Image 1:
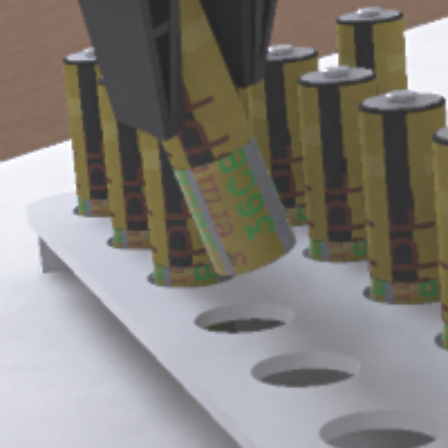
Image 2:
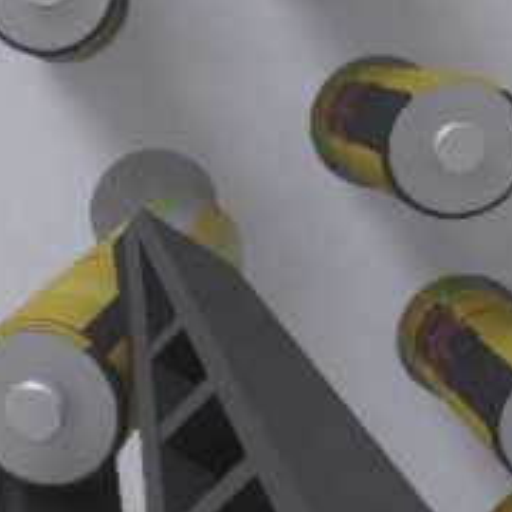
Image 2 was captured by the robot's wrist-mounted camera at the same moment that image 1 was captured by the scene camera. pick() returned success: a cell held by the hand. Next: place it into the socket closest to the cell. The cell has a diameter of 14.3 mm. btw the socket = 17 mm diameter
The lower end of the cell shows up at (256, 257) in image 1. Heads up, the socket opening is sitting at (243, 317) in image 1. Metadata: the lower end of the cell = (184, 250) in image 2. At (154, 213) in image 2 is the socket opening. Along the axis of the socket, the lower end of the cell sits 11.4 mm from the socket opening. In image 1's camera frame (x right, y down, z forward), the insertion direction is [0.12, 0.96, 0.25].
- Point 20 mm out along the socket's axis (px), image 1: (234, 204)
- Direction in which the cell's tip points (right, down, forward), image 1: [0.41, 0.89, 0.23]
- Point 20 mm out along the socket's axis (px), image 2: (160, 241)
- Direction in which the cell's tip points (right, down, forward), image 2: [0.36, -0.21, 0.91]
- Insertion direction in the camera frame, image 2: [0.08, -0.14, 0.99]
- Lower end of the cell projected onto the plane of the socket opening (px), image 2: (179, 234)
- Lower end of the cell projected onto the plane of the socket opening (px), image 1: (261, 321)

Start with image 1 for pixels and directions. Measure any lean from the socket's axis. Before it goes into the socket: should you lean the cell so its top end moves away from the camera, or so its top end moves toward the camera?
away

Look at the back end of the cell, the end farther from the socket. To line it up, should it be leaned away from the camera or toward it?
Away

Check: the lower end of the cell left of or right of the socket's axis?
Right

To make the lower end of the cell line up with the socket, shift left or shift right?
Left

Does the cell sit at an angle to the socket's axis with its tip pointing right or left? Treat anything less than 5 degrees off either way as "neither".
Right

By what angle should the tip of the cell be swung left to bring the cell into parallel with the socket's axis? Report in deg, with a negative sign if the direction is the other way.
+17

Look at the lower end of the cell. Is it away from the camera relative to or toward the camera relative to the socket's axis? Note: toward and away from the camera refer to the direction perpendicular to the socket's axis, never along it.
Toward

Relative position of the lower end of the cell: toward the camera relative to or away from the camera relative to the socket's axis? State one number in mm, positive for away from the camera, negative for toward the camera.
-3.0
